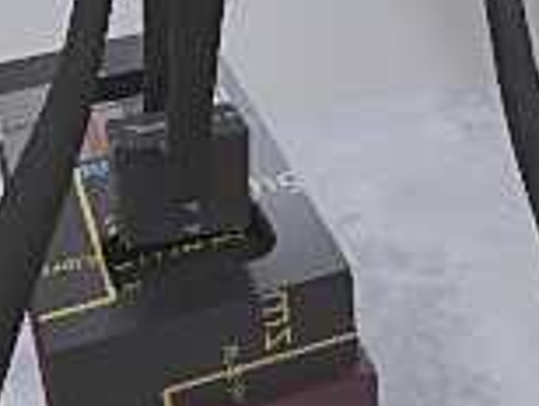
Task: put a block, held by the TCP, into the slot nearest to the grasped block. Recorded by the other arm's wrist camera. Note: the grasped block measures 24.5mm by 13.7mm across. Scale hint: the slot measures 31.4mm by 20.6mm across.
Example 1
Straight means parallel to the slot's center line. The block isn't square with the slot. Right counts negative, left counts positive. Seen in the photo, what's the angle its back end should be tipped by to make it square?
5°
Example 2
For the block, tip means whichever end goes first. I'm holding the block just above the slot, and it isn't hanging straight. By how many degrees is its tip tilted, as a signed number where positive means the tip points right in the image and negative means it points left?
-5°
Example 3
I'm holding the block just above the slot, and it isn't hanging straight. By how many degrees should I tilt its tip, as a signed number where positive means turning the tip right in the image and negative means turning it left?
5°
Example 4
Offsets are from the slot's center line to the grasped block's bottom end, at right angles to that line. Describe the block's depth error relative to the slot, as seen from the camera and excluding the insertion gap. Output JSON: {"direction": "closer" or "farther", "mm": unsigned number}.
{"direction": "closer", "mm": 3}
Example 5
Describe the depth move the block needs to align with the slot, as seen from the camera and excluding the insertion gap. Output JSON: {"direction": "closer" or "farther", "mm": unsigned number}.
{"direction": "farther", "mm": 3}
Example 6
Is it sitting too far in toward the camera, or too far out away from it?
Too far in toward the camera
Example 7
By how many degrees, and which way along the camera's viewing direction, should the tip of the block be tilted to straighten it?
6° away from the camera
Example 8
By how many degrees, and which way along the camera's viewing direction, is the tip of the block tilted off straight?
6° toward the camera
